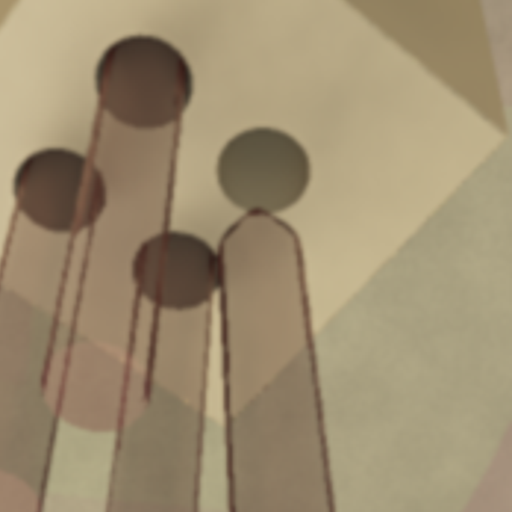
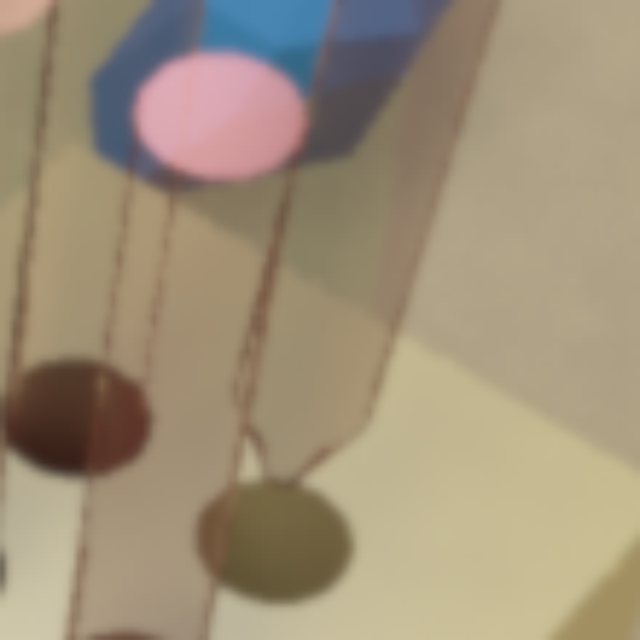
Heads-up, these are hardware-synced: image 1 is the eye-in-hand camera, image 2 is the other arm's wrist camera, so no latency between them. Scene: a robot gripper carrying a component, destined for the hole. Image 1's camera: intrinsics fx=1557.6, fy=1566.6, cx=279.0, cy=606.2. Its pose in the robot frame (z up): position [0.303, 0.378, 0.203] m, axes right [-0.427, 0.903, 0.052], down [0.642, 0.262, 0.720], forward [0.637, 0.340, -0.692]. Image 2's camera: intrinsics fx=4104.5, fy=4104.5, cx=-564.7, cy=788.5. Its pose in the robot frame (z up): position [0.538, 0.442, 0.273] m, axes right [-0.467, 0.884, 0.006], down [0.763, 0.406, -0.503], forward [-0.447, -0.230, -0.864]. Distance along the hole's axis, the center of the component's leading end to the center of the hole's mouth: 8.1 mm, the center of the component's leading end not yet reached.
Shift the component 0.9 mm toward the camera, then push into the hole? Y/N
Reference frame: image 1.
No. Swing the component's rear end 3° left, pivoting on its tip. Then make that move, and slide it straight in.

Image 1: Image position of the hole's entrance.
[263, 171]

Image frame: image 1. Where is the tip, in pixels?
[256, 216]

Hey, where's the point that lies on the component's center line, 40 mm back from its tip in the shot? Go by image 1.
[275, 441]

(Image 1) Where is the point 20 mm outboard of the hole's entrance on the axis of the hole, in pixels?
[260, 269]

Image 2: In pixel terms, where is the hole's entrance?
[273, 541]

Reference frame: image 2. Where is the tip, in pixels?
[280, 475]

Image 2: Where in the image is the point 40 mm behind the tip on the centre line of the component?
[411, 18]

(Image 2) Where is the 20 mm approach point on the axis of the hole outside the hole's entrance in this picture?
[313, 345]

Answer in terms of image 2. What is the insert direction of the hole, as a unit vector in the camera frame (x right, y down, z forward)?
[0.05, 0.54, 0.84]

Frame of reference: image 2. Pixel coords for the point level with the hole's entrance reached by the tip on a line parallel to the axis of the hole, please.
[265, 551]

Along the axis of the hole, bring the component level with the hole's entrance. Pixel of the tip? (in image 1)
[258, 179]

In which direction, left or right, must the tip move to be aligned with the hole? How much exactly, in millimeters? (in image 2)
Right, 0.4 mm
